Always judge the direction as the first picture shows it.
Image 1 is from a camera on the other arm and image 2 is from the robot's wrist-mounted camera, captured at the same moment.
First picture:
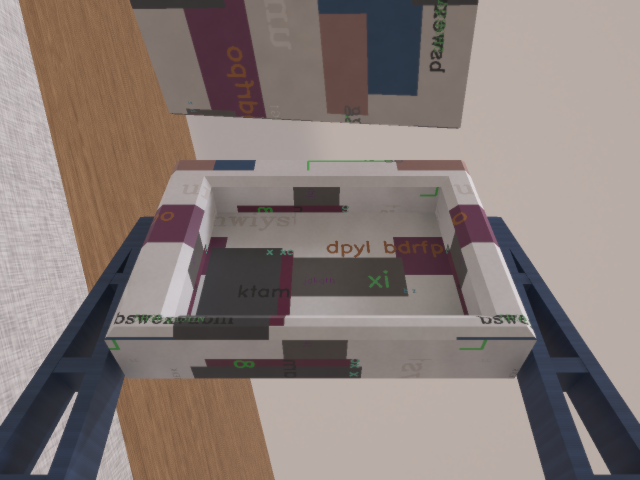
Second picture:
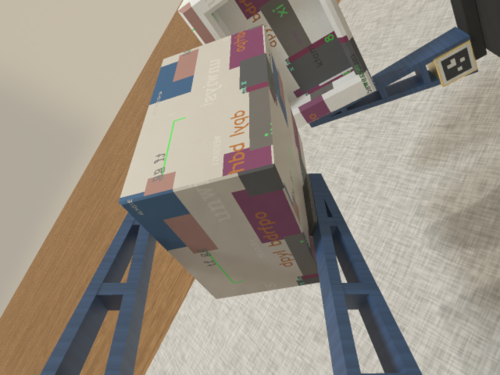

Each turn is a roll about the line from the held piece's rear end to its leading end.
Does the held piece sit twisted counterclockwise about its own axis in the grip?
Yes
